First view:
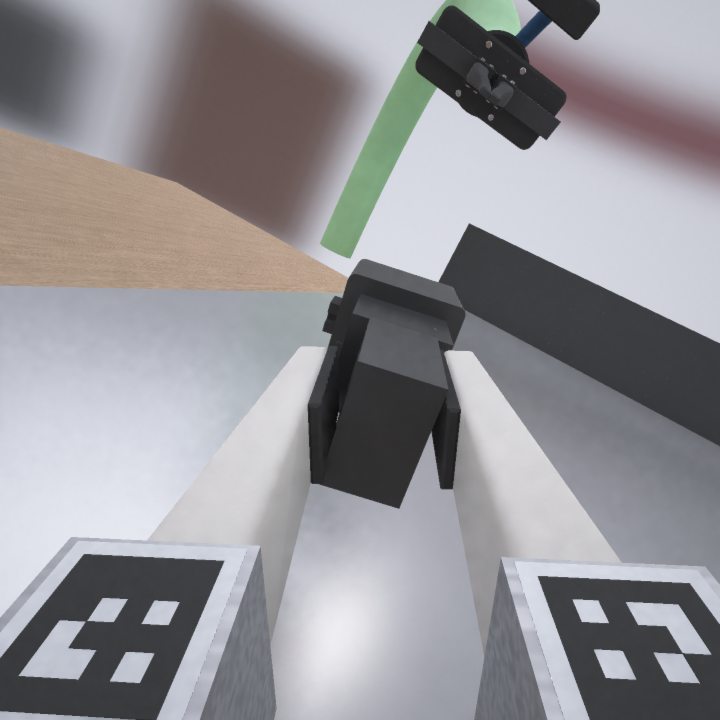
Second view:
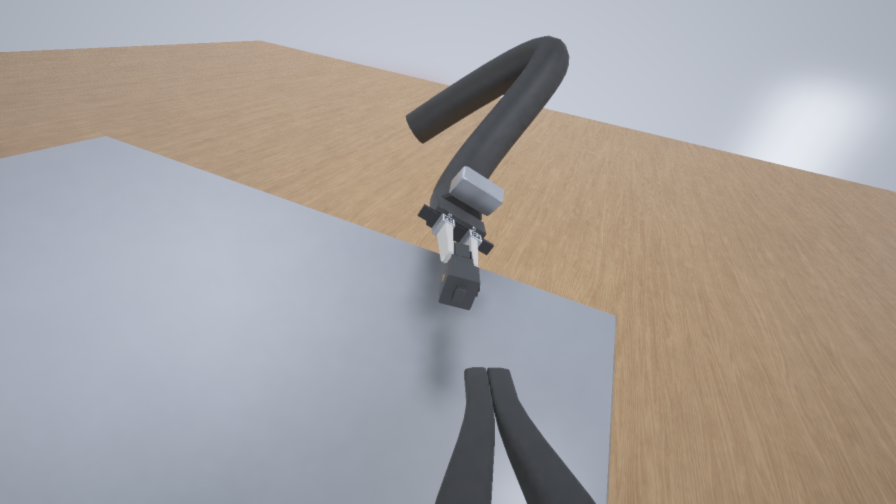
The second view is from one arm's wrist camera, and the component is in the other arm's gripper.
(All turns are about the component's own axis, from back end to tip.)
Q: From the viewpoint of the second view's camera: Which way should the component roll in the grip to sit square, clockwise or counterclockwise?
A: clockwise
